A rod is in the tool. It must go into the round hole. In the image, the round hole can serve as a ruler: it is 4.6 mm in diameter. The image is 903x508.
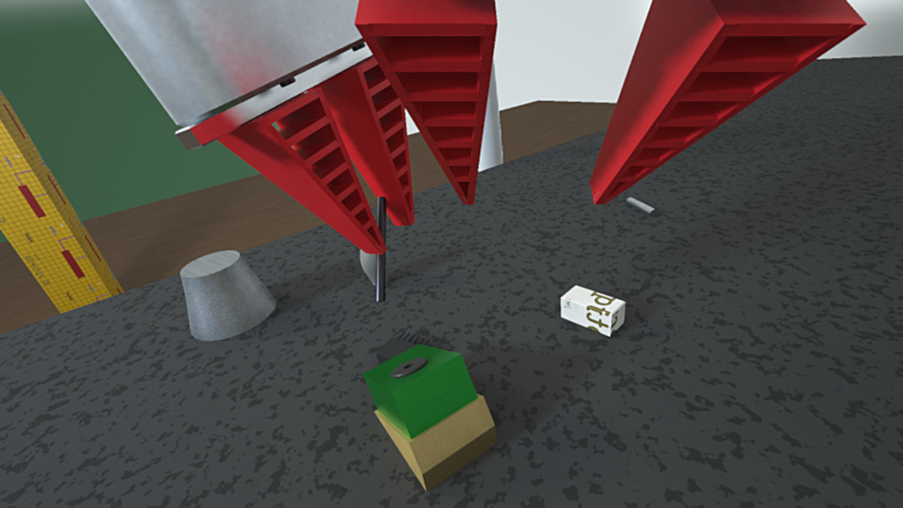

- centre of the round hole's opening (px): (408, 366)
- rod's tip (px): (380, 301)
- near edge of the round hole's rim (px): (409, 367)
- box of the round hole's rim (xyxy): [403, 363, 413, 368]
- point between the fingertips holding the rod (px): (391, 237)
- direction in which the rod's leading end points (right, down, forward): [0.02, 0.98, -0.19]
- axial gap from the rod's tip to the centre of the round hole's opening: 29.5 mm
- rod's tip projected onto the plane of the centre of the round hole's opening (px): (406, 364)
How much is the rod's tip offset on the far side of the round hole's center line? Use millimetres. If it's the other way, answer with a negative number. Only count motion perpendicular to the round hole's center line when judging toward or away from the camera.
3.1
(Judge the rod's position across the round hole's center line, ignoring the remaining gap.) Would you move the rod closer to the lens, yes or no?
Yes
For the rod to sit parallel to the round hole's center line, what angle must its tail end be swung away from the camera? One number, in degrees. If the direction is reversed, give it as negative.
-12
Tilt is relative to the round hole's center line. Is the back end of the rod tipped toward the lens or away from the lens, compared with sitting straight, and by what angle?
Away from the lens, 12°
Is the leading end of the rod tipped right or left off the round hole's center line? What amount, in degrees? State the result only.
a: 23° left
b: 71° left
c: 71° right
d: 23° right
a
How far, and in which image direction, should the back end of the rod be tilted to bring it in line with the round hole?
23° to the left
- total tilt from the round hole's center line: 25°
